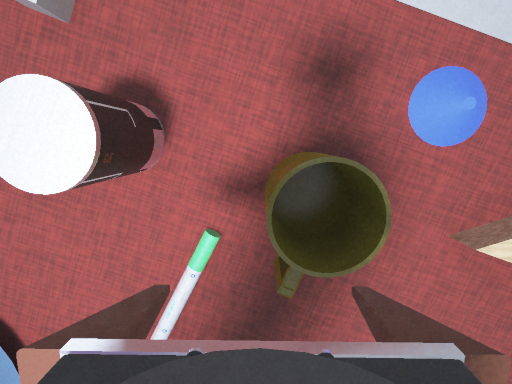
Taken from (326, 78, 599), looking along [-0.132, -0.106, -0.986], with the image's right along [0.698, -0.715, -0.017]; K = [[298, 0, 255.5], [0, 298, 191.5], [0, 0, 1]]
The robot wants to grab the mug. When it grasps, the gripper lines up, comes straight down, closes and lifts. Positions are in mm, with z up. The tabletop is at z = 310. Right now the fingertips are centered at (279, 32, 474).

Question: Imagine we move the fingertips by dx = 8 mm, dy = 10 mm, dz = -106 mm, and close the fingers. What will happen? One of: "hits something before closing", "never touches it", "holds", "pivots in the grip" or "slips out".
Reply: holds
